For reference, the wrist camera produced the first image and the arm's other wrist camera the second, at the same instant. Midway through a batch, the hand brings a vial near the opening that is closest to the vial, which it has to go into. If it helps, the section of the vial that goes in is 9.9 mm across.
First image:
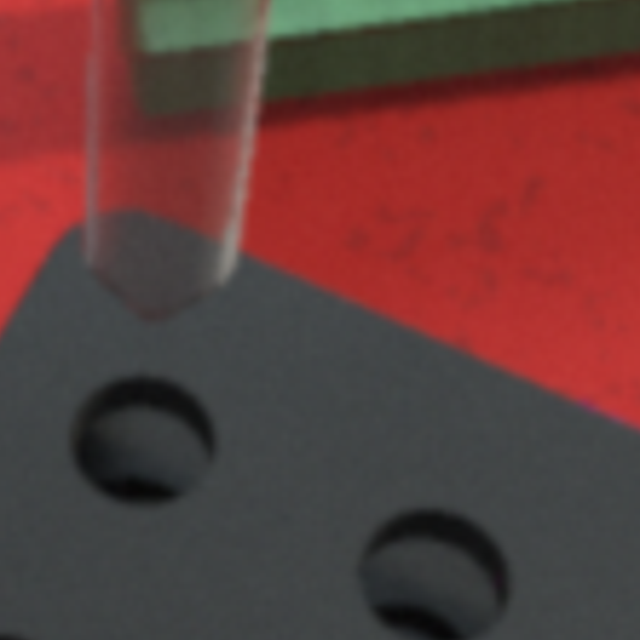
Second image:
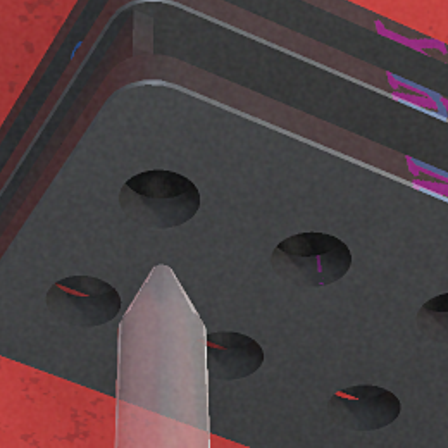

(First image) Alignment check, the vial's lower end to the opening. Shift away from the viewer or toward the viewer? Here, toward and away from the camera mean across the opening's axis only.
toward

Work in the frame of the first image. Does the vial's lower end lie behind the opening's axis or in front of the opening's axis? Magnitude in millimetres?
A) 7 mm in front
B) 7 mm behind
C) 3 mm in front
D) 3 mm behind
D
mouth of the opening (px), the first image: (142,440)
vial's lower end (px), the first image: (154,308)
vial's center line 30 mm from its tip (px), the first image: (176,59)
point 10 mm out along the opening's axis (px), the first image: (148,376)
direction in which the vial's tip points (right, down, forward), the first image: [0.00, 0.53, 0.85]
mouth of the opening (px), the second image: (159,199)
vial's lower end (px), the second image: (161,271)
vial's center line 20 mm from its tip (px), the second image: (162,415)
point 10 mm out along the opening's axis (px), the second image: (159,257)
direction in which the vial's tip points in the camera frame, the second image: [0.09, -0.56, 0.82]
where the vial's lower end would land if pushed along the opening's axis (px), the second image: (161,184)
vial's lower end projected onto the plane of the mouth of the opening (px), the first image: (145,406)
